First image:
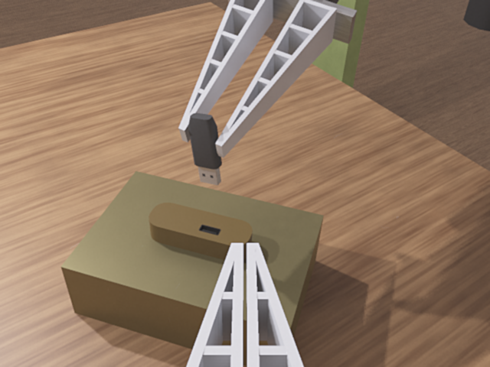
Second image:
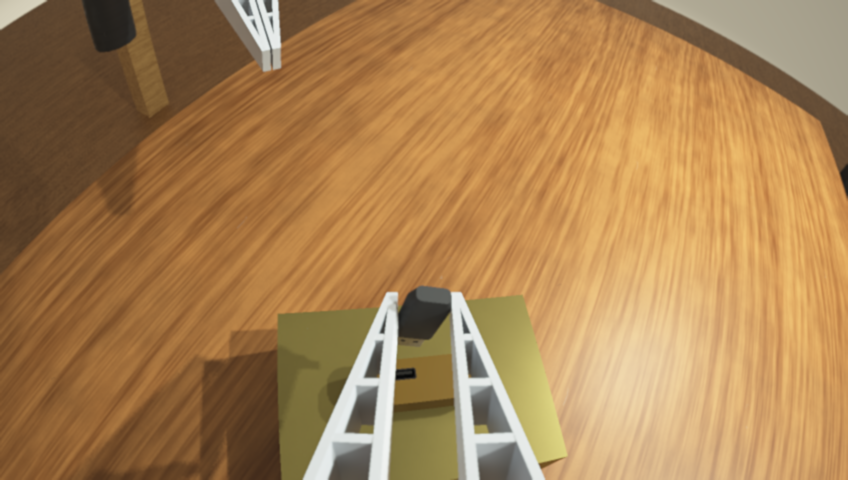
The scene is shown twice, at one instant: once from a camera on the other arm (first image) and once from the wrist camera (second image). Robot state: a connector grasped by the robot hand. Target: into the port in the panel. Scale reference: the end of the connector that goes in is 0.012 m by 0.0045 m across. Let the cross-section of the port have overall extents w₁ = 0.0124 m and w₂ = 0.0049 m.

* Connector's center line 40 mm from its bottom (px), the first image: (201, 121)
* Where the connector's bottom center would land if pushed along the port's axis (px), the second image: (400, 374)
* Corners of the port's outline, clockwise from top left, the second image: (389, 370), (414, 368), (415, 377), (391, 379)
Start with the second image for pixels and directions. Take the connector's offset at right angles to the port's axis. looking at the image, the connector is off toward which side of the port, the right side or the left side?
the left side
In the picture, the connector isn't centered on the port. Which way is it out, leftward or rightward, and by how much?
Leftward, 1.1 mm
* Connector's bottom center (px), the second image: (406, 341)
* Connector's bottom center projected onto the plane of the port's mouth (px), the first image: (211, 230)
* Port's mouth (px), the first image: (209, 229)
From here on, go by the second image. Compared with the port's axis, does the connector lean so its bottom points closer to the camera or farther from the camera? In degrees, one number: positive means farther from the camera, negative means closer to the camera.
1
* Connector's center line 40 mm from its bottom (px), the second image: (431, 298)
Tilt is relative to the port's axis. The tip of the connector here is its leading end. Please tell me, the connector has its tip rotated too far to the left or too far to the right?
Too far to the left.
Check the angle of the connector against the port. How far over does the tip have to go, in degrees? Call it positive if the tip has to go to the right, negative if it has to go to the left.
+9°
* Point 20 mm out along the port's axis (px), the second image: (405, 359)
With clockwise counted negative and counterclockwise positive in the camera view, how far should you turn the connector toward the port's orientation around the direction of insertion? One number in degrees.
+8°
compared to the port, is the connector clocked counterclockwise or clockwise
clockwise
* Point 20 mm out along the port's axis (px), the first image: (209, 206)
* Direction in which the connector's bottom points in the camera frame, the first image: [0.09, 0.82, 0.56]
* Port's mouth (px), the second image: (402, 374)
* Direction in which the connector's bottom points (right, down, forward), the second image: [-0.25, 0.56, 0.79]
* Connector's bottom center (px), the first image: (210, 181)
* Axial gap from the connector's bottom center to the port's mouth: 40.5 mm
